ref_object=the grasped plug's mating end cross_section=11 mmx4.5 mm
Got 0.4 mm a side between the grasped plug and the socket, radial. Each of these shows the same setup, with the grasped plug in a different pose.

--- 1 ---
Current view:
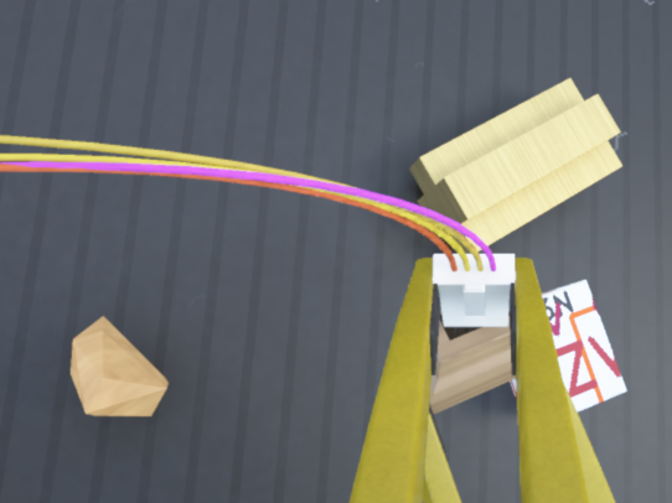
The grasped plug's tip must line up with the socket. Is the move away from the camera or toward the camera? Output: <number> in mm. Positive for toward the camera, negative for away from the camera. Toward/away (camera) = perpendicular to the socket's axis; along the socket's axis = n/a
0
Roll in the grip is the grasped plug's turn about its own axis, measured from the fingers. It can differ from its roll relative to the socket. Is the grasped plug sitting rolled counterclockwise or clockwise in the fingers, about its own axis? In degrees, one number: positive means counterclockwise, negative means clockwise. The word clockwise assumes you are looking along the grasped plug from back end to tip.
0
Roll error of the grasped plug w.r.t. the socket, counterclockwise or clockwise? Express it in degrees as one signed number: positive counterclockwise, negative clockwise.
-25
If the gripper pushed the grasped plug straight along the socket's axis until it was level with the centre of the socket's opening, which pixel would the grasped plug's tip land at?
(475, 316)
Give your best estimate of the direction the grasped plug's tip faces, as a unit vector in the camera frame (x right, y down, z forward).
[0.01, 0.48, 0.88]
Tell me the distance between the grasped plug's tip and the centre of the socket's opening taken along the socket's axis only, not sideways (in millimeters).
1

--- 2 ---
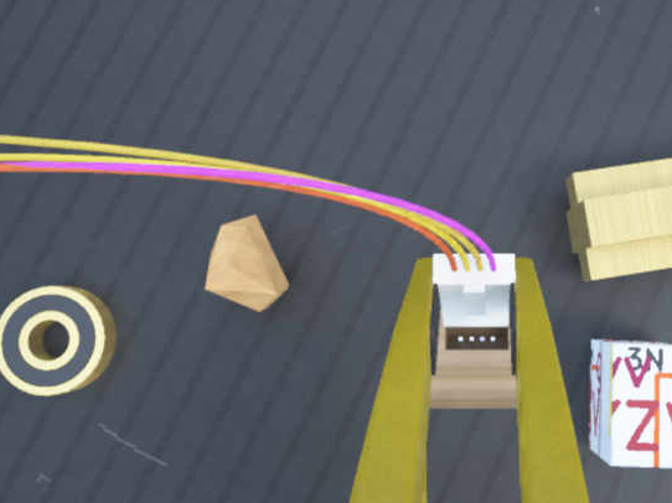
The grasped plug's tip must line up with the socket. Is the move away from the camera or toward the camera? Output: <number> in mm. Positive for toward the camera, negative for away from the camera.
0
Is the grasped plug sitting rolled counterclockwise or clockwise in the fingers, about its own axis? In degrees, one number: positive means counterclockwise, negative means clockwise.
0
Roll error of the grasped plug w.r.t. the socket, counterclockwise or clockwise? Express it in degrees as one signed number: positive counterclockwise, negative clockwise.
0
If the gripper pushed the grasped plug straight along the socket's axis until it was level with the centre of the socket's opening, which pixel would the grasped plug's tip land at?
(476, 336)
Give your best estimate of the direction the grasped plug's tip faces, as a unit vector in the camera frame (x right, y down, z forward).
[0.01, 0.48, 0.88]
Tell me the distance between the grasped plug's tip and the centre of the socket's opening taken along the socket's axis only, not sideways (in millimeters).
12

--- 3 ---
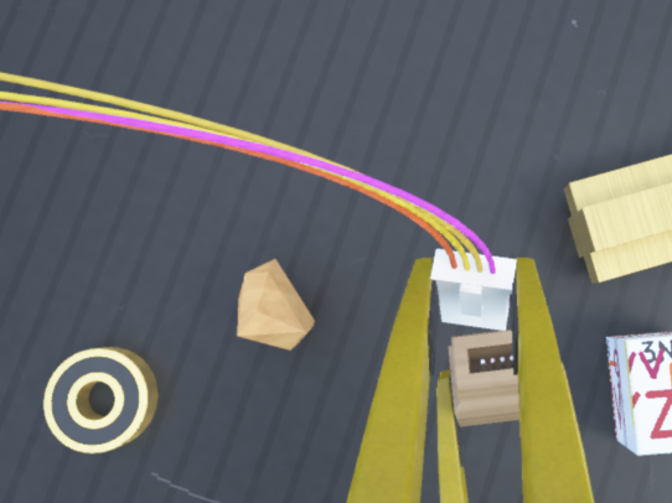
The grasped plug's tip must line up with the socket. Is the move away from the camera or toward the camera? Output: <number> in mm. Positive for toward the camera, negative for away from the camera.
0
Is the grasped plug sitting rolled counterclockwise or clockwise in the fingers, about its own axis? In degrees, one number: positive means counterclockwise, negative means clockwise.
-9
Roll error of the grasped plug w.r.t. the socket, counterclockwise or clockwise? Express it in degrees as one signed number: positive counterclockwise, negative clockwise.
-15
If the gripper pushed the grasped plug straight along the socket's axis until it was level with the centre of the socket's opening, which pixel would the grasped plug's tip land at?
(486, 361)
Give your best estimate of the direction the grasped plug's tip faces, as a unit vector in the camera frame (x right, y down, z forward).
[0.01, 0.48, 0.88]
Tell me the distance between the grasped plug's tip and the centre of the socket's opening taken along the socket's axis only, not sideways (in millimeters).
28

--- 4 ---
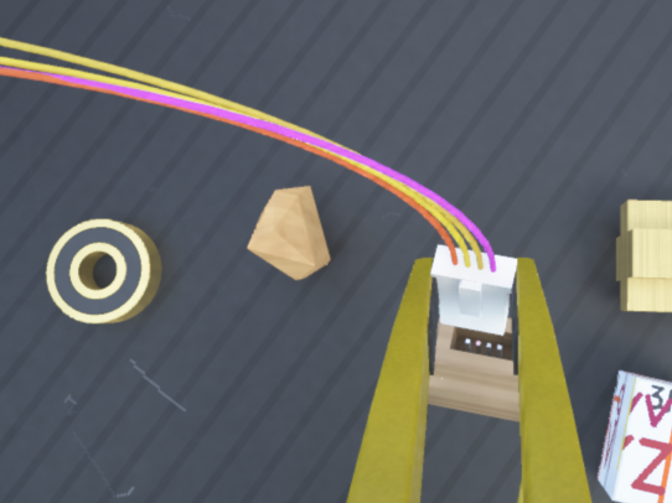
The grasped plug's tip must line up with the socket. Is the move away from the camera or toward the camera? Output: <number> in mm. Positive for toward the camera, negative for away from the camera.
0
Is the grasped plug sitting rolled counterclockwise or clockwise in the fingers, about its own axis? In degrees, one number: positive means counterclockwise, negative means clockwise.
-11
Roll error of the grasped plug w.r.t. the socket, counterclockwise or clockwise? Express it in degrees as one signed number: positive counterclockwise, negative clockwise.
0
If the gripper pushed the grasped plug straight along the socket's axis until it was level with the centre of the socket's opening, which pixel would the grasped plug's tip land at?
(475, 340)
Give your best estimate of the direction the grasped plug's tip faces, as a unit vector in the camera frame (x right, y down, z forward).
[0.00, 0.52, 0.85]
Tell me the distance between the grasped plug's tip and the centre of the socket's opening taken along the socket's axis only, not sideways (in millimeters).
12

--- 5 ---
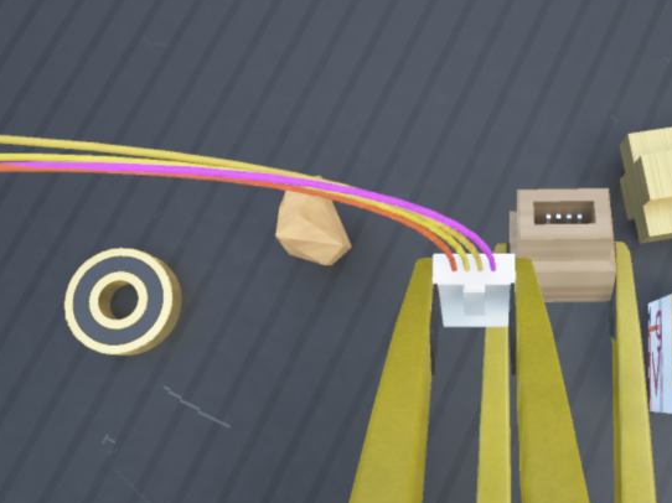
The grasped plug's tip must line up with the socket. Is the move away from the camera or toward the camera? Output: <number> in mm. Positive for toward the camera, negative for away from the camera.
-24
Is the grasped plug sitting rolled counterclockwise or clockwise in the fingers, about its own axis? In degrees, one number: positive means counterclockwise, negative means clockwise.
0
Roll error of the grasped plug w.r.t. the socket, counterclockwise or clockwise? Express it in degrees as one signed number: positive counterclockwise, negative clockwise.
0
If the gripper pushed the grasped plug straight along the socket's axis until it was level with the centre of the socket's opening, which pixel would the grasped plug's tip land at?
(476, 325)
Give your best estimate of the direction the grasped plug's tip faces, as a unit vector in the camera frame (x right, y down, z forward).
[0.01, 0.48, 0.88]
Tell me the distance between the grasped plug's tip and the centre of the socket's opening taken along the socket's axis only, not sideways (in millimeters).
5

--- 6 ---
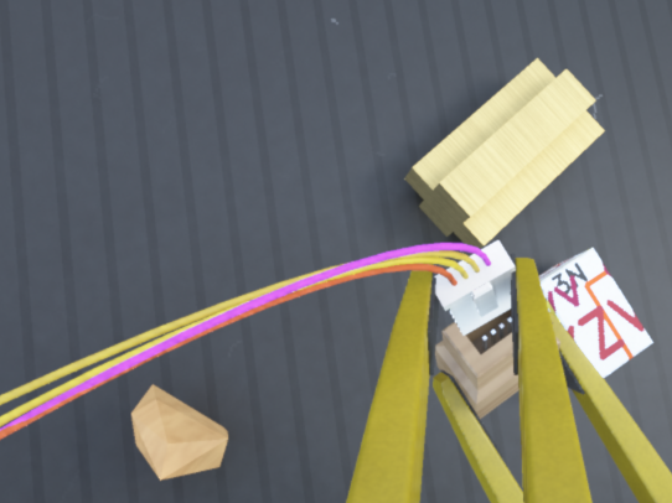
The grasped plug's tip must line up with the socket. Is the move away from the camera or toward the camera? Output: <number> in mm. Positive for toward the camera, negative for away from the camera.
-2
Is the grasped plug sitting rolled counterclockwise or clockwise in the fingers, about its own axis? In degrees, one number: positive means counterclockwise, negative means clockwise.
29
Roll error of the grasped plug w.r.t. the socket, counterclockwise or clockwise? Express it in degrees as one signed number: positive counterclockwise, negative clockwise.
-7
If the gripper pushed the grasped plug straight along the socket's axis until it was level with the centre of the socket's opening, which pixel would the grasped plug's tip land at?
(485, 334)
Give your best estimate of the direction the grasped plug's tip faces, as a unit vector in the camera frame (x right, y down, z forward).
[0.11, 0.40, 0.91]
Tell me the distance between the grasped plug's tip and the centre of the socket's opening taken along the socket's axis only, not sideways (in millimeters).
14

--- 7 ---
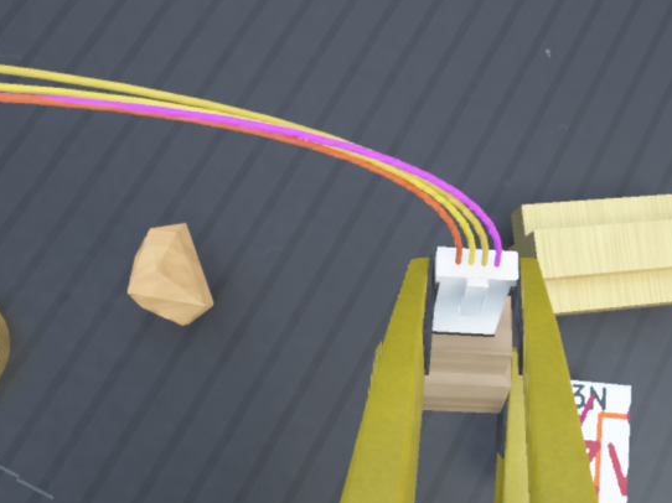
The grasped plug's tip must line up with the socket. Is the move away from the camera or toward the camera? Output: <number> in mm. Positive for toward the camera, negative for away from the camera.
0
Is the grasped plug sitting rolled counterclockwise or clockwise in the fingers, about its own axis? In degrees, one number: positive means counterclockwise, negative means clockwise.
0
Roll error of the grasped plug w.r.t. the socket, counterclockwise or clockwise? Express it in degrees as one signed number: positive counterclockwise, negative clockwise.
0
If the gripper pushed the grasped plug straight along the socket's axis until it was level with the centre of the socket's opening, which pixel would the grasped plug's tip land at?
(461, 323)
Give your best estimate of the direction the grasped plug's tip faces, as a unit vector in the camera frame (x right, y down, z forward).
[-0.13, 0.57, 0.81]
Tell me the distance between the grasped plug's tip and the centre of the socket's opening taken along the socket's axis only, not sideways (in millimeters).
1
